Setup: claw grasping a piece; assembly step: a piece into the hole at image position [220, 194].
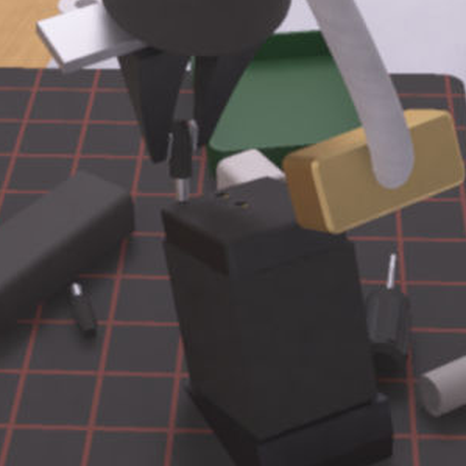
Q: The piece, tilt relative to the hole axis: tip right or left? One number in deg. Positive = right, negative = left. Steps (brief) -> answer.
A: Tip at (182, 201)
30 mm back along its center line: (179, 131)
If it were straight, that would be at (169, 133)
The difference has a component of 10.4 px right
At about 2.41 px/mm, that's 10.4 / 2.41 = 4.3 mm
Its rear end leans asin(4.3 / 30) = 8° that way, so its tip points left
=> -8
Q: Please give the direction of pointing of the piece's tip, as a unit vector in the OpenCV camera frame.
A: [0.03, 0.97, 0.22]
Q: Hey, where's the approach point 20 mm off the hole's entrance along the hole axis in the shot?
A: (212, 149)
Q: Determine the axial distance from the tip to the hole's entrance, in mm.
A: 1.4 mm
